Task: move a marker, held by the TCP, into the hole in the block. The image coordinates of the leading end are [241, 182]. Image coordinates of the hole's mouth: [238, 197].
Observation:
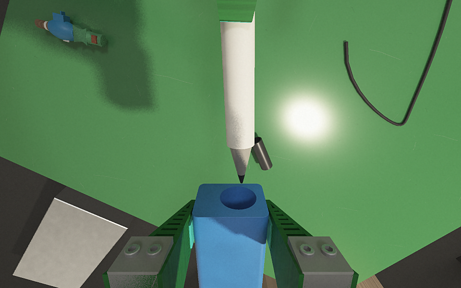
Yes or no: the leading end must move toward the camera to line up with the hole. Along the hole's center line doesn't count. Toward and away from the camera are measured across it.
yes
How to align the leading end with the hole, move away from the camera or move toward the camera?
toward
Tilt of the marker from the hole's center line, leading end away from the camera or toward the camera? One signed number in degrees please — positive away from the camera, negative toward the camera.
-1
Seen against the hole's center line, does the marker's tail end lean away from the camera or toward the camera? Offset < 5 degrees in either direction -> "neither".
neither
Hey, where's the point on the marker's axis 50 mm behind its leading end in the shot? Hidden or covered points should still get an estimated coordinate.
[239, 108]
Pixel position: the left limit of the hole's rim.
[219, 196]
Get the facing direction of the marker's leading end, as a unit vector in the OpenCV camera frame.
[0.04, 0.94, 0.35]
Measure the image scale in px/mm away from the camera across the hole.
1.0
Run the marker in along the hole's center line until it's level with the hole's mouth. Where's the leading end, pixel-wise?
[241, 185]
